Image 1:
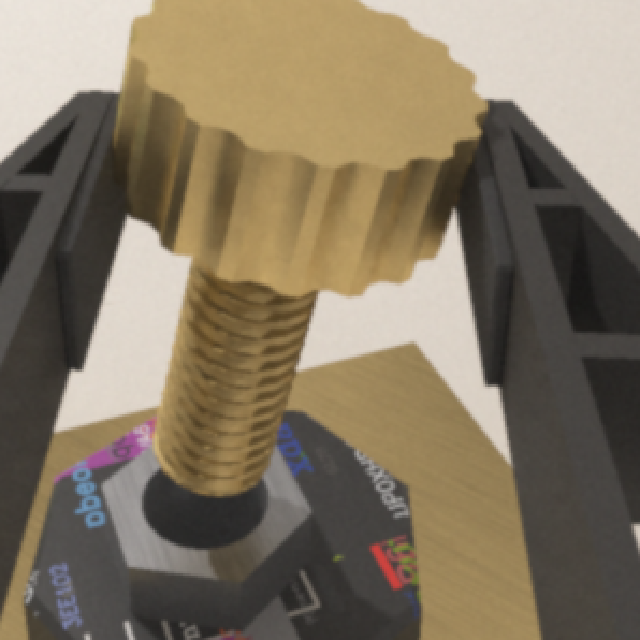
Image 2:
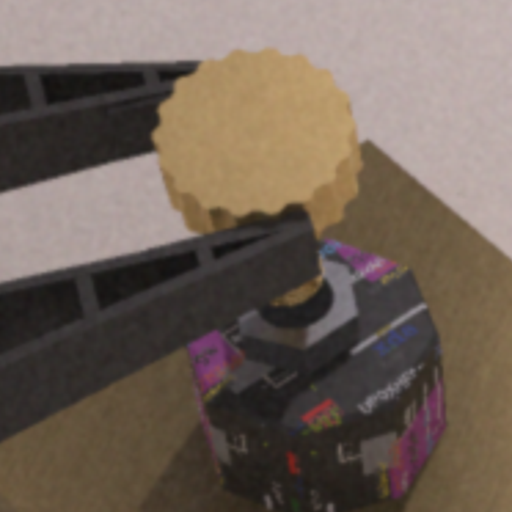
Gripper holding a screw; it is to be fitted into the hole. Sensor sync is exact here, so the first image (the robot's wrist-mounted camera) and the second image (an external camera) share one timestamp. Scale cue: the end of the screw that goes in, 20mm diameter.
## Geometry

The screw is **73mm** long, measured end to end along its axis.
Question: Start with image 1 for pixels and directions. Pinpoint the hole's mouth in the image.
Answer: (205, 498)
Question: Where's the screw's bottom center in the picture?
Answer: (211, 449)
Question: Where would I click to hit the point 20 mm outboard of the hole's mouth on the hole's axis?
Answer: (202, 405)
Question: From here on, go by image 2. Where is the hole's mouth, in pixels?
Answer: (294, 299)
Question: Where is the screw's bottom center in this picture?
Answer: (286, 274)
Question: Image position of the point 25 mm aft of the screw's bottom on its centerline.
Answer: (276, 228)
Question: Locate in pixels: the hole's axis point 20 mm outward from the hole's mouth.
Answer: (287, 250)
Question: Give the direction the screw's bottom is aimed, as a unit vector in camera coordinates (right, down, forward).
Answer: [-0.07, 0.49, 0.87]
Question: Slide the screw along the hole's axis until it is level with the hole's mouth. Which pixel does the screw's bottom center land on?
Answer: (291, 304)
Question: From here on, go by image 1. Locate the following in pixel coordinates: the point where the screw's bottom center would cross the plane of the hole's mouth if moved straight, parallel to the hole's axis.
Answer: (212, 504)
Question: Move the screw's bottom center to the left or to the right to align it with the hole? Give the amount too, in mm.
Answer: 1.2 mm left
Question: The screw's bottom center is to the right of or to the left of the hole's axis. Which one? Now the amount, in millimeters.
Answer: 1.2 mm right
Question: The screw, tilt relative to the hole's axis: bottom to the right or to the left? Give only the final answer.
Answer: left
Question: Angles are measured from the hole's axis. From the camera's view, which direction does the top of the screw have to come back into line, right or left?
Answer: Left
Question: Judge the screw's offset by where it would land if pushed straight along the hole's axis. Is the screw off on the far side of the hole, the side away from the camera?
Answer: No
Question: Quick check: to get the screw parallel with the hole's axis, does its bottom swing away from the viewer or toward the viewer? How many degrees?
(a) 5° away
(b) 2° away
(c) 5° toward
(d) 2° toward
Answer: c
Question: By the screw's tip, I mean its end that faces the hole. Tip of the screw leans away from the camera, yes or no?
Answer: Yes
